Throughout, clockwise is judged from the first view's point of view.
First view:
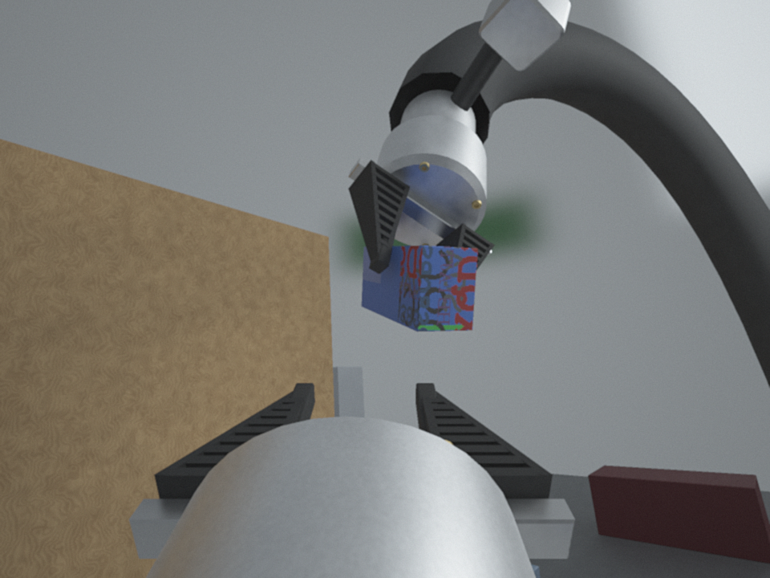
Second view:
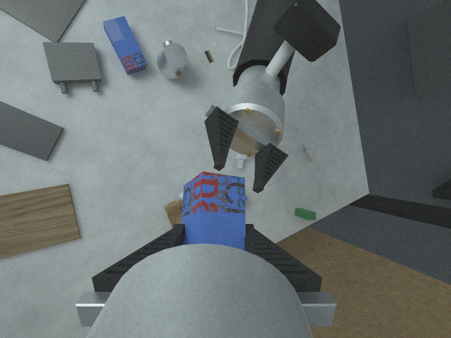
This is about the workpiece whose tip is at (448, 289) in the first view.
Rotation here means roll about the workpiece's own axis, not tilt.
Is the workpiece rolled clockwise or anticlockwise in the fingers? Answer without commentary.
Anticlockwise
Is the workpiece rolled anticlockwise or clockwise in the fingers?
Anticlockwise
